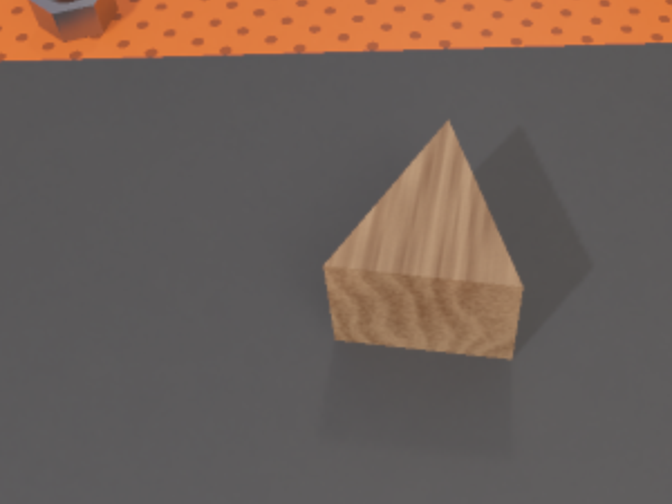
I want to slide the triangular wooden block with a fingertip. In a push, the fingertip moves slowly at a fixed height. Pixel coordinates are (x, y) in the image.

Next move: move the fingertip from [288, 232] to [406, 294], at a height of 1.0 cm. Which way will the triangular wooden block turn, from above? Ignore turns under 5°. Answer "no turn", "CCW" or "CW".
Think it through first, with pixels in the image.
In the image, it goes mostly right.
The center of mass is at [431, 259]. Projected to the push's height, it's at [431, 276].
The push's line passes below the center of mass.
Pushing right, below the center of mass, turns it counterclockwise.
Answer: CCW
